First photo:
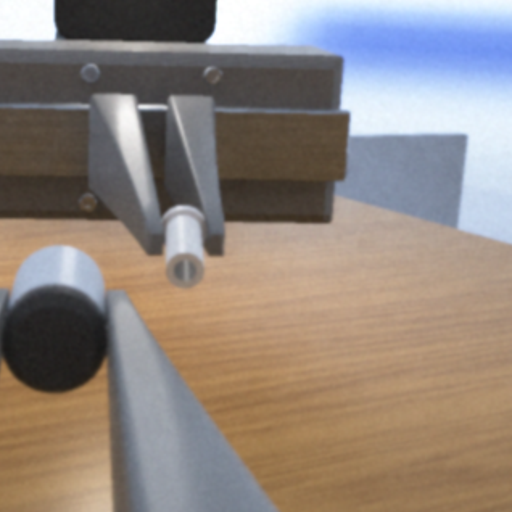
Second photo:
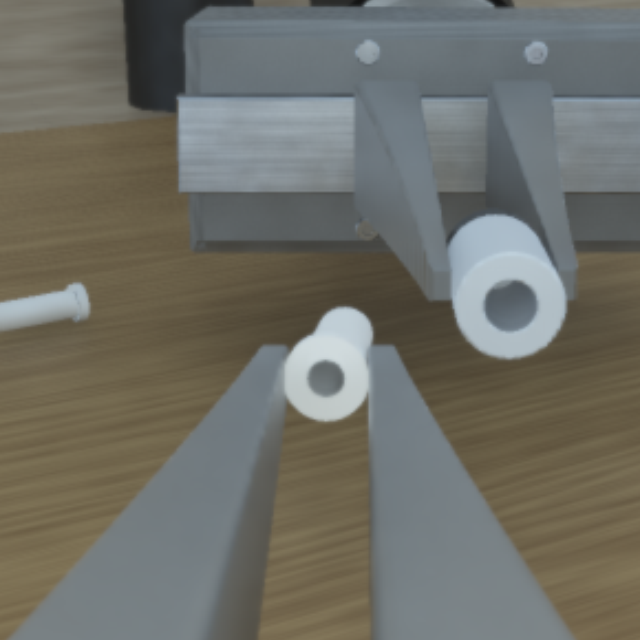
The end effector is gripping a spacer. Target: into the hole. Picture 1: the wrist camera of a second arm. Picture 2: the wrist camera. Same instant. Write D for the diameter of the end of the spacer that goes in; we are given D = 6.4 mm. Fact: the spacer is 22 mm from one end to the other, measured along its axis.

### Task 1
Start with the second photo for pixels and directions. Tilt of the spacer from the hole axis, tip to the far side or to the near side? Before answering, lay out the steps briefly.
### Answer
Tip at (344, 334)
20 mm back along its center line: (327, 374)
If it were straight, that would be at (342, 395)
The difference has a component of 21.8 px to the near side
At about 9.5 px/mm, that's 21.8 / 9.5 = 2.3 mm
Its tail end leans asin(2.3 / 20) = 7° that way, so its tip points to the far side
Answer: far side

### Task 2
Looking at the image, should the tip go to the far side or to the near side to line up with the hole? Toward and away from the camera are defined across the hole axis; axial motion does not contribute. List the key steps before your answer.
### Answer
The second photo: tip at (344, 334), hole at (511, 306)
The first photo: tip at (185, 270), hole at (59, 288)
Let g be the gap along the axis, d the offset away from the second photo's camera, and s the offset to the right in the second photo
s ≈ -19.9 mm
In the second photo it looks -3.5 mm out along the axis: 0.3 g + 0.94 d + 0.18 s = -3.5
In the first photo it looks 4.7 mm out along the axis: 0.28 g - 0.96 d + 0.09 s = 4.7
Solving: g = 11.2 mm, d = -3.5 mm
Answer: far side

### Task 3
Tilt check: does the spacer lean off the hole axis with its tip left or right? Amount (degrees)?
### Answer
3° right

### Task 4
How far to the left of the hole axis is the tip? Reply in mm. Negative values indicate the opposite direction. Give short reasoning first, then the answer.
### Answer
Tip at (344, 334), hole at (511, 306)
Gap along the axis ≈ 11.3 mm
Pushed straight in, it lands at (345, 306)
Its miss has a component of 162.9 px left
Scale that way ≈ 8.17 px/mm
Offset = 162.9 / 8.17 = 19.9 mm
Answer: 19.9
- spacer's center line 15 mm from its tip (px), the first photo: (183, 240)
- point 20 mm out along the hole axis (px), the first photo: (62, 255)
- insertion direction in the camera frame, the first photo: [0.03, 0.21, -0.98]
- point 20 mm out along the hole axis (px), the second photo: (530, 358)
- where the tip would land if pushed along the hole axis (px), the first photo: (192, 290)

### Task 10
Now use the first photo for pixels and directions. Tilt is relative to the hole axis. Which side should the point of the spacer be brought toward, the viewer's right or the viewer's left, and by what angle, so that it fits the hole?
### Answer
The viewer's right, 5°

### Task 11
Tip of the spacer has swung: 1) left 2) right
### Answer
1

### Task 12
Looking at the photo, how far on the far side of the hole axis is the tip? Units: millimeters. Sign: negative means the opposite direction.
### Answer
3.0
